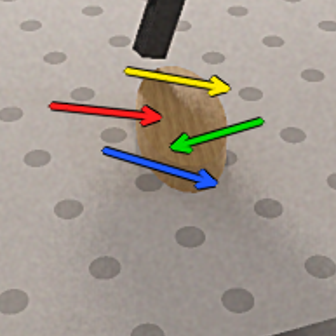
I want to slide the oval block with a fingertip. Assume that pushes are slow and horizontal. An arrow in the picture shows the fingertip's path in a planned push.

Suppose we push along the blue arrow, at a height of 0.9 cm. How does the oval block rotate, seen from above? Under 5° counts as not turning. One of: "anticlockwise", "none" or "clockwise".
anticlockwise
